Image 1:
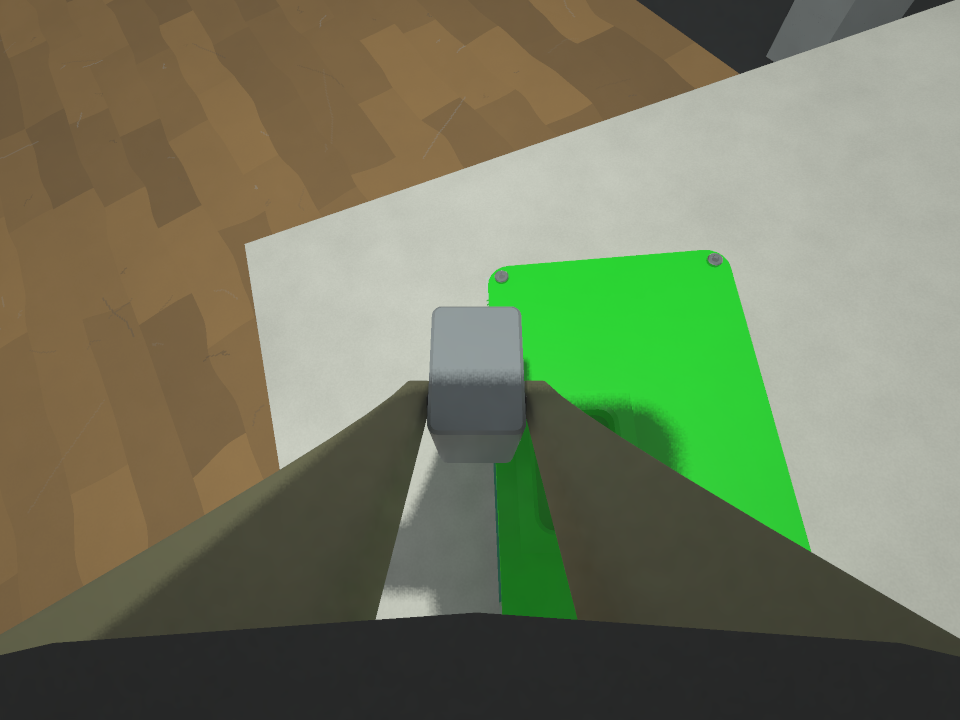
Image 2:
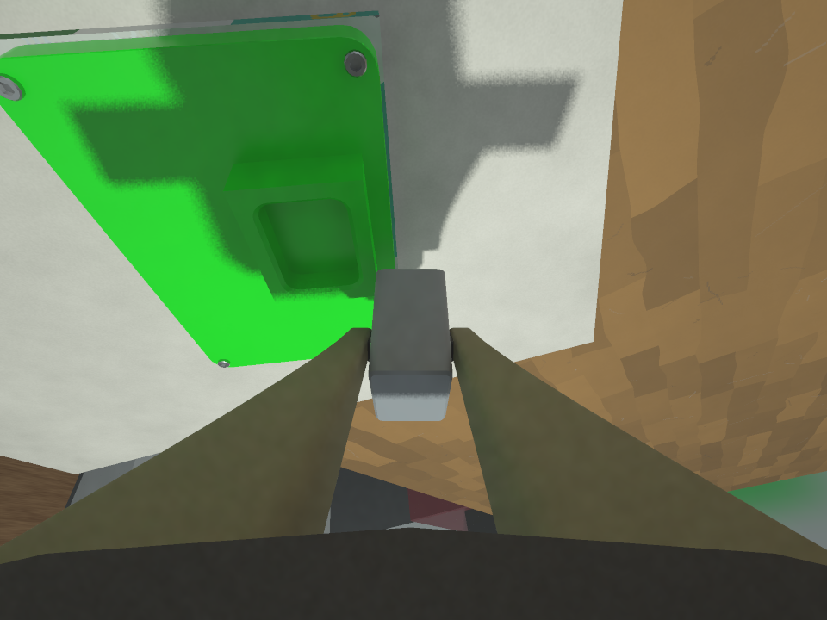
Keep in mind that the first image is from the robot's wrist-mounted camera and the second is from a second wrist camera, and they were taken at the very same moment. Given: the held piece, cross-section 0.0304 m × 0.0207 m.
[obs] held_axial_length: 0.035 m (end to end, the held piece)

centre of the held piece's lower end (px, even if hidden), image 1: [476, 410]
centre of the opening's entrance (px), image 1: [577, 466]
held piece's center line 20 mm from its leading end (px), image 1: [476, 388]
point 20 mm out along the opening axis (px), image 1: [586, 455]
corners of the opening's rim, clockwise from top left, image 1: [531, 411], [612, 407], [630, 528], [540, 531]
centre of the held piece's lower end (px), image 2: [410, 299]
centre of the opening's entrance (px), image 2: [313, 251]
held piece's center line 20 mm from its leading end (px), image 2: [410, 352]
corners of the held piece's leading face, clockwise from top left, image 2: [378, 268], [442, 268], [437, 325], [383, 325]
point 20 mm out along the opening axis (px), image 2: [309, 301]
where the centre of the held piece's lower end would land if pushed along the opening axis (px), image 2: [407, 279]
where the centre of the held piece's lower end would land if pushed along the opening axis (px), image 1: [479, 418]

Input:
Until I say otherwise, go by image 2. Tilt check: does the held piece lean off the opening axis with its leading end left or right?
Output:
right

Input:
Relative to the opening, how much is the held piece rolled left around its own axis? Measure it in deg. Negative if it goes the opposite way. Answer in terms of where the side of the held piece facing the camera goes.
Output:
-1.5

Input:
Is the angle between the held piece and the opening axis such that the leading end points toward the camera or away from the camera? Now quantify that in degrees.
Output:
2.0° toward

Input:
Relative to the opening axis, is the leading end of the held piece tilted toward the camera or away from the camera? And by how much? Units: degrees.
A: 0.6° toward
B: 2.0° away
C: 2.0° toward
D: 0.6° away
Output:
C

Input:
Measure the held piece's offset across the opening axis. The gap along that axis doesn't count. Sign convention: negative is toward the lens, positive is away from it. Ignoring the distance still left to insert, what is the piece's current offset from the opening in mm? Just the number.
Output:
13.1

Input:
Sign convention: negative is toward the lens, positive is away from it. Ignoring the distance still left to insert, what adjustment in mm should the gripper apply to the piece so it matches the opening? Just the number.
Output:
-13.1

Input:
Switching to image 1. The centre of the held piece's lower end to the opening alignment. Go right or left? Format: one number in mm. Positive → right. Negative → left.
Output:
28.9

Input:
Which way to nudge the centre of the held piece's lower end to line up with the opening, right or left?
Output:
right

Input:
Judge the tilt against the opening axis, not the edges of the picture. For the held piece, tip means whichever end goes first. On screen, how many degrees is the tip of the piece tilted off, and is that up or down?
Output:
1.6°, down

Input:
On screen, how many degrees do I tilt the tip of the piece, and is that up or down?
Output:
1.6°, up
